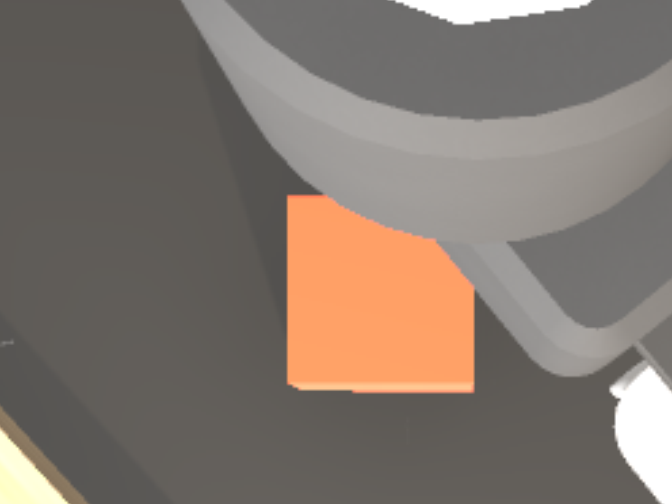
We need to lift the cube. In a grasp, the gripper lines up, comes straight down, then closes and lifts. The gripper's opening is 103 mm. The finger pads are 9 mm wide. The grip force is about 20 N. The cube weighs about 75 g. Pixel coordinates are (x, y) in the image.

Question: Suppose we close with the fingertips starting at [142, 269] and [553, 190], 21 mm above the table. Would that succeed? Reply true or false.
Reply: true
